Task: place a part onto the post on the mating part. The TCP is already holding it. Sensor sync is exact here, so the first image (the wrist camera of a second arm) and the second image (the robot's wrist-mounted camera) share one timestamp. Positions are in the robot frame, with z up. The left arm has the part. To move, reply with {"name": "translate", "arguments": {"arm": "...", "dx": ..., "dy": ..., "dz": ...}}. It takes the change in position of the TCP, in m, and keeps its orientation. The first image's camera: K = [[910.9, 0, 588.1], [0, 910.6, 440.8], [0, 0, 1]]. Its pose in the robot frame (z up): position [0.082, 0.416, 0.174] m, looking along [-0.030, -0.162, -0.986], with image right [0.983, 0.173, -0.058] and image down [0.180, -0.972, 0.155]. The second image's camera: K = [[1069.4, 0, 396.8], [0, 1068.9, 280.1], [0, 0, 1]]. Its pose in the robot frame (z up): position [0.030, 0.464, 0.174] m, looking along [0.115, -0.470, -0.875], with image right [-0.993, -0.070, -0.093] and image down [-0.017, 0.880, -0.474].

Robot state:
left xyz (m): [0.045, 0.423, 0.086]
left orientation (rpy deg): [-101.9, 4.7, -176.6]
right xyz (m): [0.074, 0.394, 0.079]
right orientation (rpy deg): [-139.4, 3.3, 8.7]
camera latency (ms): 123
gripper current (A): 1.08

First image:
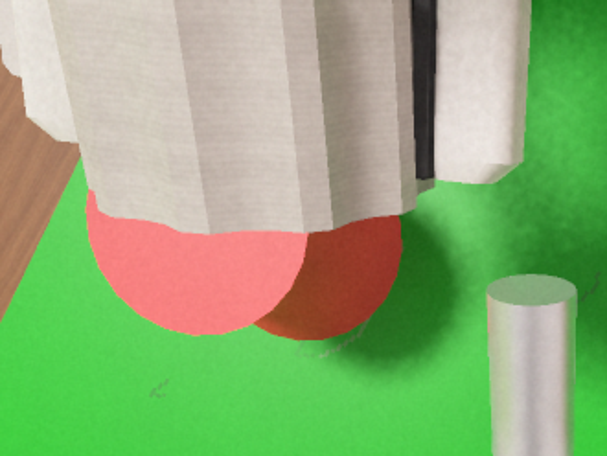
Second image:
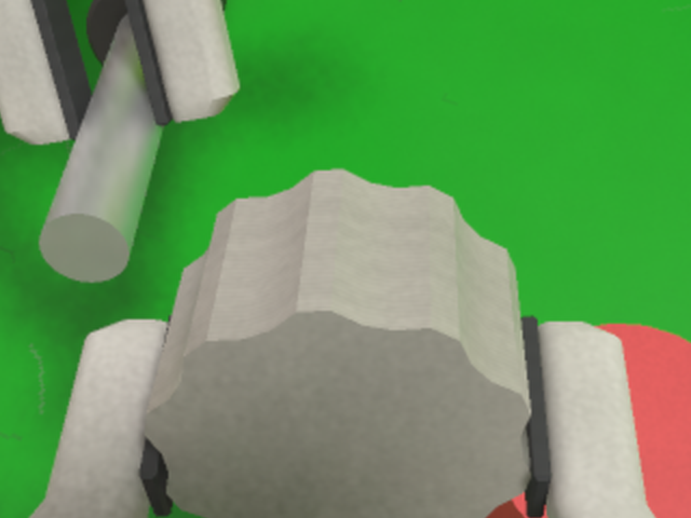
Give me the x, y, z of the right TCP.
[0.074, 0.394, 0.079]
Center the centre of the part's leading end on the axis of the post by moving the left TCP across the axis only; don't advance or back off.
{"name": "translate", "arguments": {"arm": "left", "dx": 0.025, "dy": 0.002, "dz": 0.004}}
